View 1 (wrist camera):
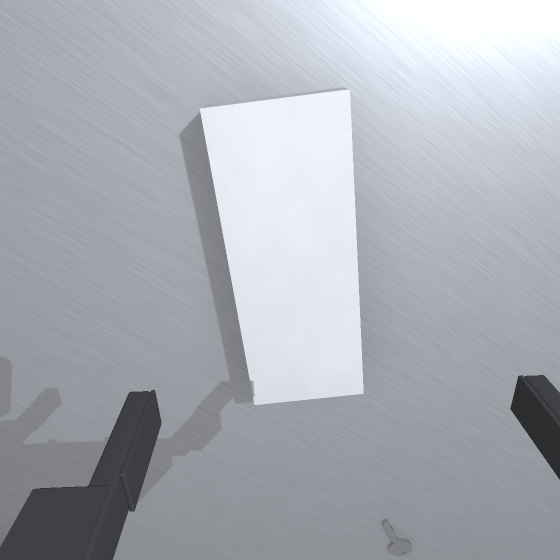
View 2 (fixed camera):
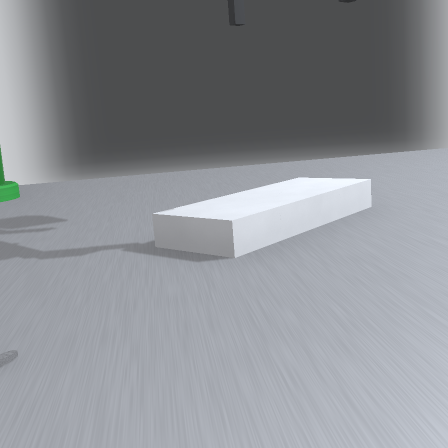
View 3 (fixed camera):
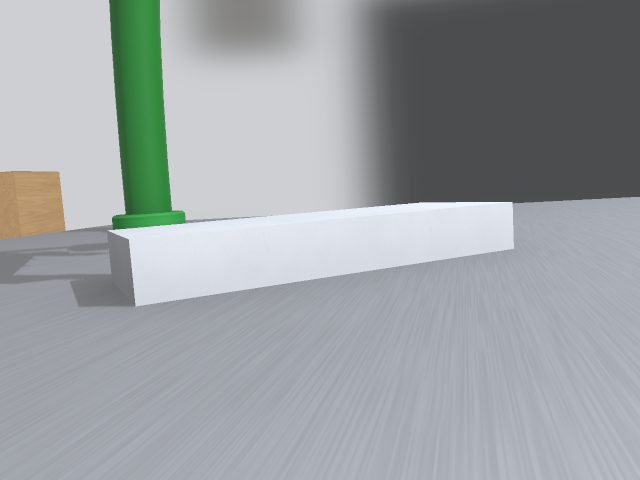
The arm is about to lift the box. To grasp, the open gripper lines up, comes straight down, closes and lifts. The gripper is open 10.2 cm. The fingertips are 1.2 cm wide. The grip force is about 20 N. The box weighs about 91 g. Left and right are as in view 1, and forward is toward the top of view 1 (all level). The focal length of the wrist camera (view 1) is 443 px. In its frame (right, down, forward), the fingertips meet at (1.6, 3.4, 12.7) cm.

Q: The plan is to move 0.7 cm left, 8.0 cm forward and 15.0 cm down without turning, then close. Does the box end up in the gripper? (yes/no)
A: no

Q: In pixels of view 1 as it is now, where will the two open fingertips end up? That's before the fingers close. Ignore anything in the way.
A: (193, 83) and (391, 75)

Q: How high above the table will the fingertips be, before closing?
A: 1.4 cm

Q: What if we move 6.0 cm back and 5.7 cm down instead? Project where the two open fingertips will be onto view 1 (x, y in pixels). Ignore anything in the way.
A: (202, 421) and (422, 412)

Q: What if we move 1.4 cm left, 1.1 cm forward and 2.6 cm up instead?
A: (62, 449) and (521, 430)

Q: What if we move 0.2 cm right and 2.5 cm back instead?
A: (176, 469) and (502, 456)
